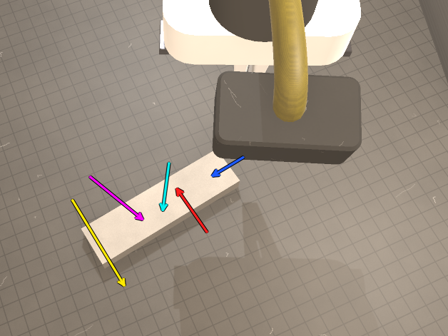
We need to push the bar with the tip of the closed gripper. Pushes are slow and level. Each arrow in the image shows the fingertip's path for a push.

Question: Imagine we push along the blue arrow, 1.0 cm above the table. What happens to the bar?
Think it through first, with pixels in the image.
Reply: The push goes from [243, 157] to [212, 175].
In the image, it goes mostly left.
The center of mass is at [162, 207].
The push's line passes through the center of mass.
Pushing left, through the center of mass, slides it with almost no turn.
Answer: It slides along with almost no turn.
